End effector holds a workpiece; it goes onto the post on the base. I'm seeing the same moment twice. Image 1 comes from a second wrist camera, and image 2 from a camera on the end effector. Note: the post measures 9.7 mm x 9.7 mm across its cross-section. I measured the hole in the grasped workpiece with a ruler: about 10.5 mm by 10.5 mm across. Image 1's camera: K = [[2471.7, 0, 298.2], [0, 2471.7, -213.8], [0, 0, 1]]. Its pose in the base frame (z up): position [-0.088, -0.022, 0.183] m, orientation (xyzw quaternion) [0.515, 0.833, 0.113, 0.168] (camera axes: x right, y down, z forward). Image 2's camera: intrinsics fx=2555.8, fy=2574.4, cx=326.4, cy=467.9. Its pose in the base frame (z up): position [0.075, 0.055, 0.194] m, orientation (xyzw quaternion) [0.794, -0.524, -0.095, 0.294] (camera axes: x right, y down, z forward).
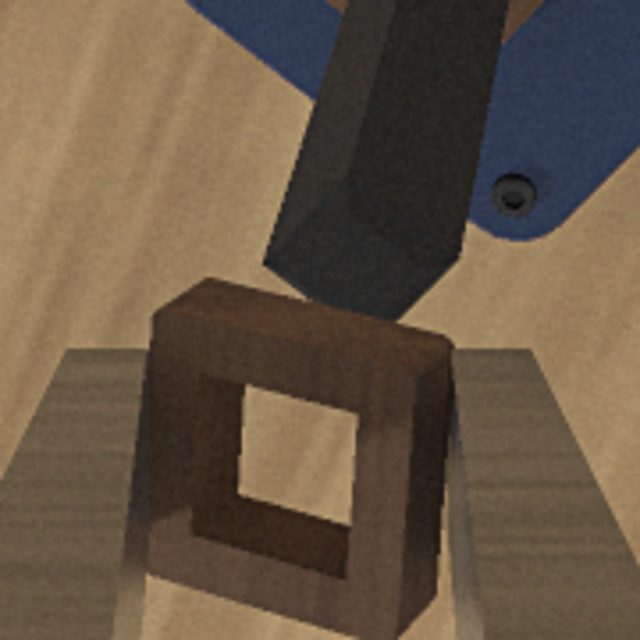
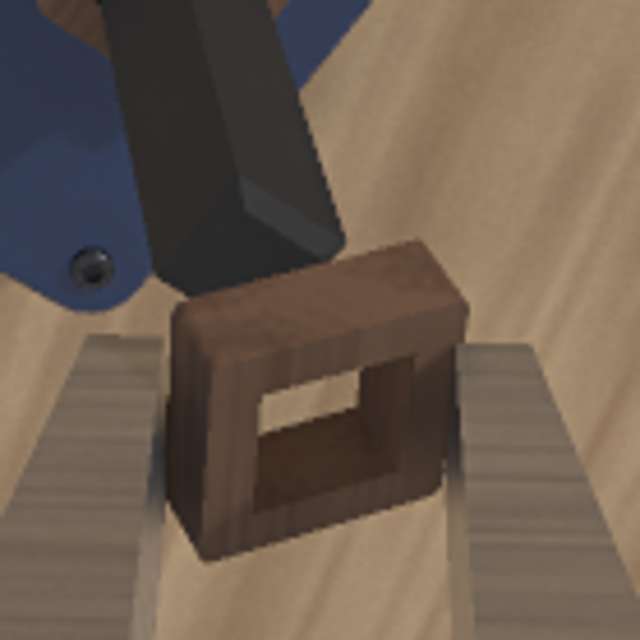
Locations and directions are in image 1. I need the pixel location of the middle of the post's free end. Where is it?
(356, 273)
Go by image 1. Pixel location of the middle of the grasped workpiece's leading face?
(318, 436)
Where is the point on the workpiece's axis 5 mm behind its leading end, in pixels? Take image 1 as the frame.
(282, 467)
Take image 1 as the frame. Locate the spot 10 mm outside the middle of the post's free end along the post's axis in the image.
(334, 358)
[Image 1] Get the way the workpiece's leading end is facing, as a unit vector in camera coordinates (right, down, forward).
[0.44, -0.14, 0.89]
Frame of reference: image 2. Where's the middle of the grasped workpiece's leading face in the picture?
(289, 368)
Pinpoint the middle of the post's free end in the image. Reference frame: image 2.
(254, 271)
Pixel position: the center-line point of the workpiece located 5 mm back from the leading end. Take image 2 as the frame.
(323, 420)
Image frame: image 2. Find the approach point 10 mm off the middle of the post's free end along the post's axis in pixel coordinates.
(274, 347)
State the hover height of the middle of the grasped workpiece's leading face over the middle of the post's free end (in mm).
15.6 mm
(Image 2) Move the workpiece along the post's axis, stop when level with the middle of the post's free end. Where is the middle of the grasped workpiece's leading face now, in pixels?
(256, 246)
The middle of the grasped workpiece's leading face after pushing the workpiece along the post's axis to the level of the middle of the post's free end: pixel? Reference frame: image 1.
(354, 297)
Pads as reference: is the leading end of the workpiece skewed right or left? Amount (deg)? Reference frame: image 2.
Left, 26.1 degrees
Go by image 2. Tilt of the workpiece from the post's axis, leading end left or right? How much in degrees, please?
Left, 13.7 degrees
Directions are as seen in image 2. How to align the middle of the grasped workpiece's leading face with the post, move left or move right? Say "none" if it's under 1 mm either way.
none
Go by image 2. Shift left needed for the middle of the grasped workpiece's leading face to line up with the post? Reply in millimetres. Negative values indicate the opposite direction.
0.6
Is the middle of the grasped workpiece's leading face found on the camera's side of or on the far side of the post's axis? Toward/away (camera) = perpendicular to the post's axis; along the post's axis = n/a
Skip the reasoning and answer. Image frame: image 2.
Camera's side
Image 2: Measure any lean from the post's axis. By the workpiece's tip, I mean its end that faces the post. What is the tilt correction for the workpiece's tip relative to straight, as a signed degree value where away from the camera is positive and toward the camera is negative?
+15.6°
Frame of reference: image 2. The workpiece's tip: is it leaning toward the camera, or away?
toward
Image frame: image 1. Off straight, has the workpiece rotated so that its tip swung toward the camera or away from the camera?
Away from the camera
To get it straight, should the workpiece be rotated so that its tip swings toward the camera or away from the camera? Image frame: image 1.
Toward the camera
